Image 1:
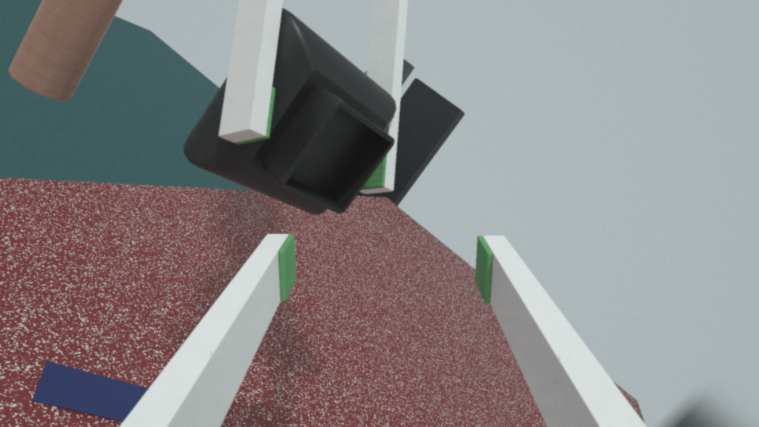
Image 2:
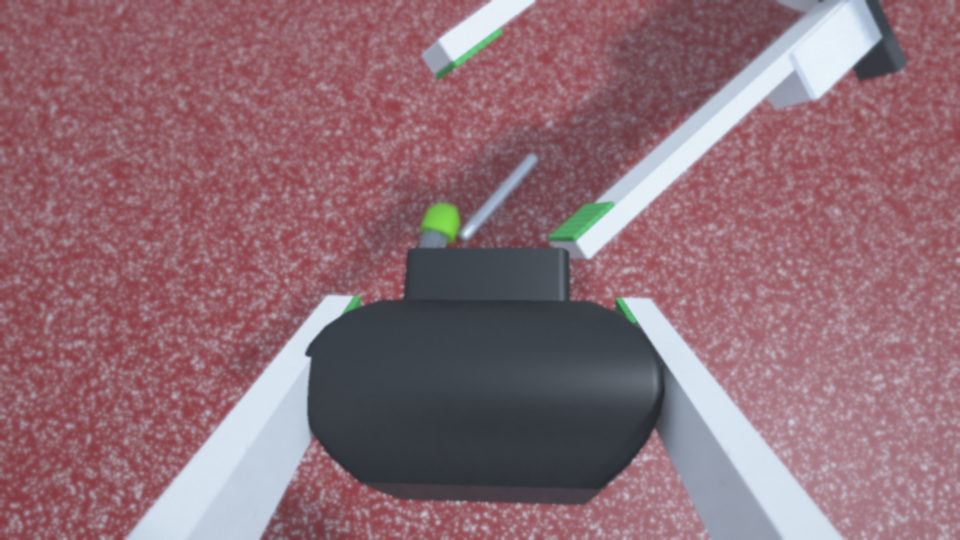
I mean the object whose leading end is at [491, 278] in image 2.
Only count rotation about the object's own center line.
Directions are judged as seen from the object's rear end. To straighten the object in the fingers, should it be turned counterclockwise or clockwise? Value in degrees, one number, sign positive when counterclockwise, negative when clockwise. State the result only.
-4
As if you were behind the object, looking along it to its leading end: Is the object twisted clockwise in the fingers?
no
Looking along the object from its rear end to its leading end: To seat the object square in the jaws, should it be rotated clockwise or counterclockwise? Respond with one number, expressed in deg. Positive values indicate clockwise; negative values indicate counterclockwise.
4
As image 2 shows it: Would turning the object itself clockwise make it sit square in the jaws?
yes
